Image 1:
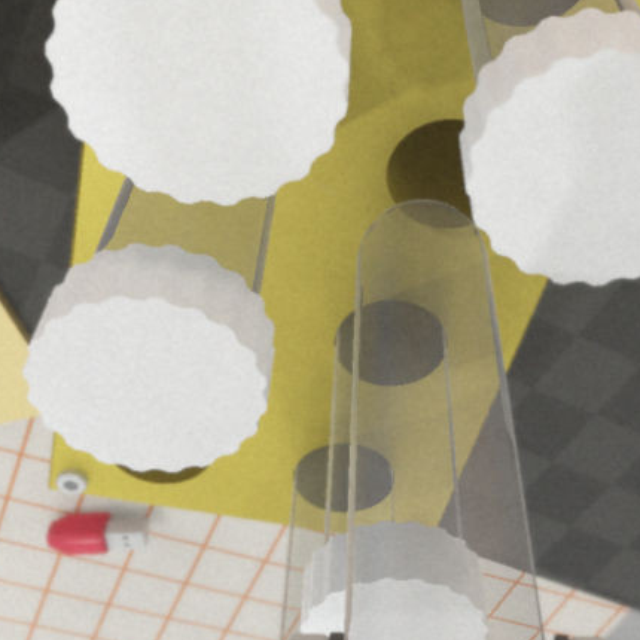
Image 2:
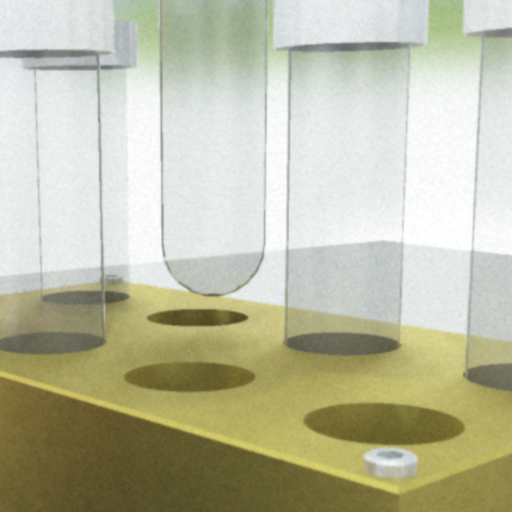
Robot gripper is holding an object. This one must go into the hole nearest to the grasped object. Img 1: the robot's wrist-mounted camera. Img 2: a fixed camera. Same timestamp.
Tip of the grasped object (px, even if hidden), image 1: [420, 229]
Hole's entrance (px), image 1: [449, 175]
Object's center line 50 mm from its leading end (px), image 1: [431, 420]
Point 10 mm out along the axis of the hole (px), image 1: [453, 204]
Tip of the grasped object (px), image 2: [213, 295]
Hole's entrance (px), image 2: [197, 317]
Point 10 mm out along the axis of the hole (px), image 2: [197, 275]
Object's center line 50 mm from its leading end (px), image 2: [213, 67]
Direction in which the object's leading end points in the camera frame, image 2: [0.02, 0.98, 0.20]
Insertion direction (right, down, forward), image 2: [0.02, 0.98, 0.20]
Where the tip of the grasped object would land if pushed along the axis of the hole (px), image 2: [213, 324]
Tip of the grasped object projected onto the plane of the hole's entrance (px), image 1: [419, 209]

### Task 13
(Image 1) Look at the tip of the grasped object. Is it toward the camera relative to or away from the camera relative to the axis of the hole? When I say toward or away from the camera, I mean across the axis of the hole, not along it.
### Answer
Away

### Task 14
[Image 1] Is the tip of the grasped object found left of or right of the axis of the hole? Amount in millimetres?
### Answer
Left, 6.3 mm

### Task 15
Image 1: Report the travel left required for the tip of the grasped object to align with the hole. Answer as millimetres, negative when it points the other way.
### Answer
-6.3

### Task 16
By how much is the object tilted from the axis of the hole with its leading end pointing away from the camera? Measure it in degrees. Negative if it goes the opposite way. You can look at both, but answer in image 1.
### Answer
0
